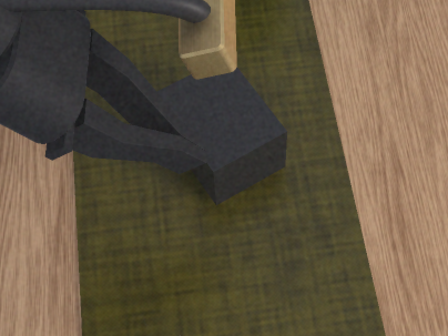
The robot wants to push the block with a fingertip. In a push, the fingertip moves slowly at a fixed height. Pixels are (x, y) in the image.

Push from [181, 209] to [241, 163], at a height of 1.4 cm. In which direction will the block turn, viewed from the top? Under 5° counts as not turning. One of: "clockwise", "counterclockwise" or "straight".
counterclockwise

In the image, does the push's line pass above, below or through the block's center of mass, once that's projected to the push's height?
Below it

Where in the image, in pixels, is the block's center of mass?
[222, 130]

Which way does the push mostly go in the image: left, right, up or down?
right
